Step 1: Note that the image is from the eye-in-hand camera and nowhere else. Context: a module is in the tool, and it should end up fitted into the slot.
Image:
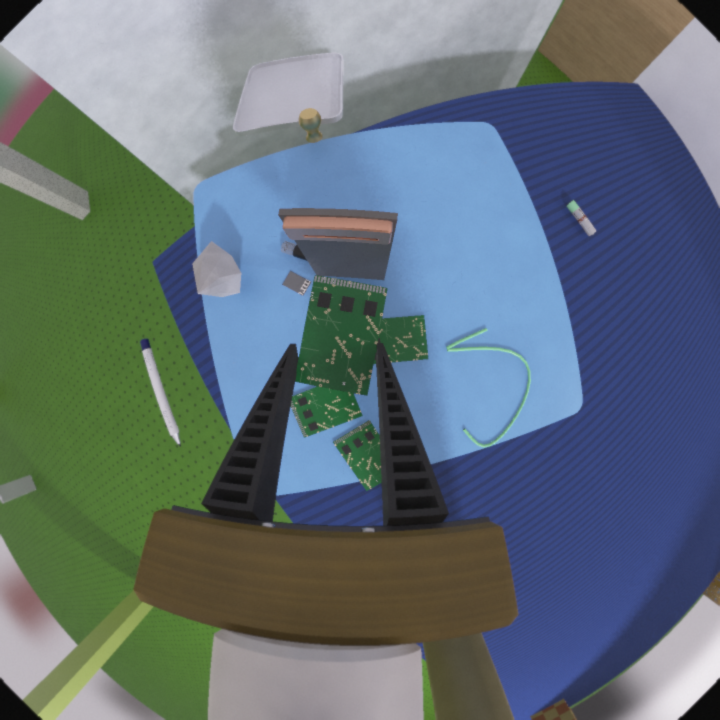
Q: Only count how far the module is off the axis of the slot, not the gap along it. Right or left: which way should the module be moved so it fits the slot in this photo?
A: left

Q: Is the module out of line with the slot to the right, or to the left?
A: right

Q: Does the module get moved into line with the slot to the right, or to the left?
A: left

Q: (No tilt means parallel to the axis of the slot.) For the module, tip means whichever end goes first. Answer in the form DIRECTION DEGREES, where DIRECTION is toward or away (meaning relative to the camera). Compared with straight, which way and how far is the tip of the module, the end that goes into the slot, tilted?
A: toward 2

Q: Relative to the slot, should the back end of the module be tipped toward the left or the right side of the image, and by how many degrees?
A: Toward the right side, 6 degrees
